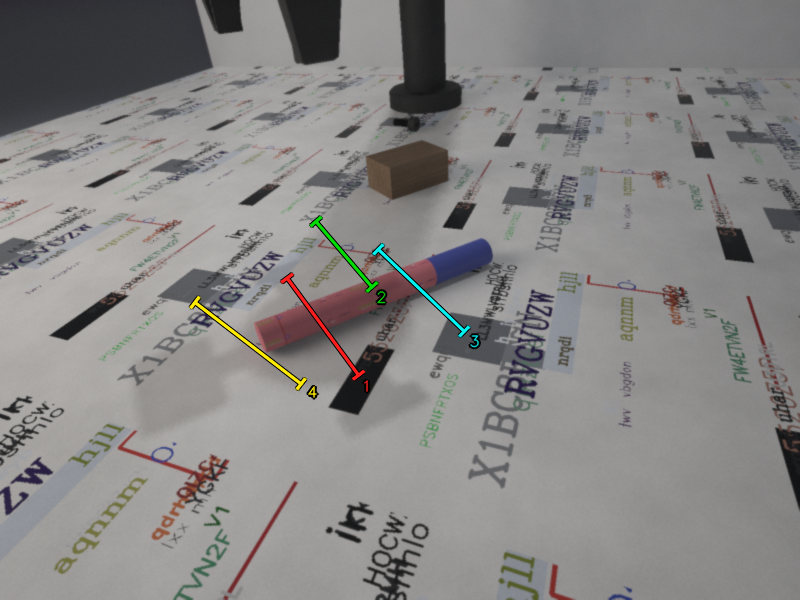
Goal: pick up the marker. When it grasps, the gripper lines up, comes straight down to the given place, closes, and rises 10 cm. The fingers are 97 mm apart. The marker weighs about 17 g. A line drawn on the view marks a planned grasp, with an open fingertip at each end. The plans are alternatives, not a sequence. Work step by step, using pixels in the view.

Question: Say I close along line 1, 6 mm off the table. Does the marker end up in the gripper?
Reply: Open fingertips: (287, 278) and (358, 375)
Way in: clear.
The fingers overlap it by 10 mm from their tips.
Width at the pads: 15 mm
Once gripped, the pads press on it head-on.
Weight: about 17 g
Center of mass: (384, 289), 40 mm horizontally from the middle of where it's gripped
The pads can hold that.
Answer: Yes

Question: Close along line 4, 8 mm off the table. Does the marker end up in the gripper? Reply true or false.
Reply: Open fingertips: (194, 302) and (301, 383)
Way in: clear.
The fingers overlap it by 7 mm from their tips.
They only catch its edge, so the first finger pushes it aside.
Answer: false

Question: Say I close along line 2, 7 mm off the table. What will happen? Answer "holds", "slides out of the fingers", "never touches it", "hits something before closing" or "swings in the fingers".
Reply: Open fingertips: (316, 221) and (372, 286)
Way in: a finger hits the marker at (382, 276).
Answer: hits something before closing
